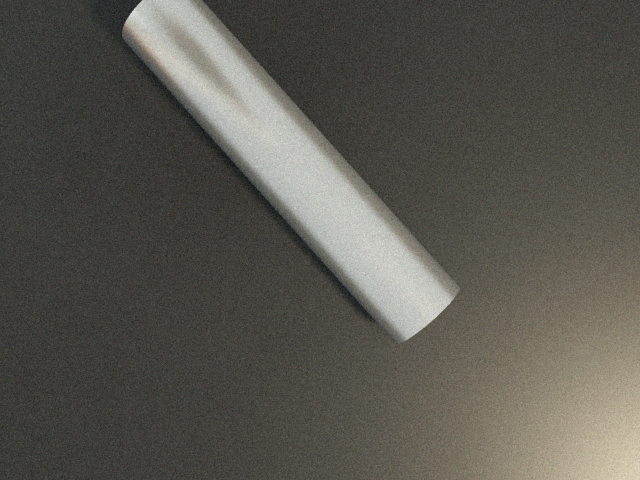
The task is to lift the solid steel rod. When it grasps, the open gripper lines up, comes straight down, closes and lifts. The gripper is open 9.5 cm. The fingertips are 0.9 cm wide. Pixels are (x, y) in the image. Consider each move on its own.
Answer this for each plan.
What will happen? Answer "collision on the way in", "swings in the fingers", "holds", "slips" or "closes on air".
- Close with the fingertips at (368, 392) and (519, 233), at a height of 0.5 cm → slips
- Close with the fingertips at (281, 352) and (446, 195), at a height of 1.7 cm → swings in the fingers
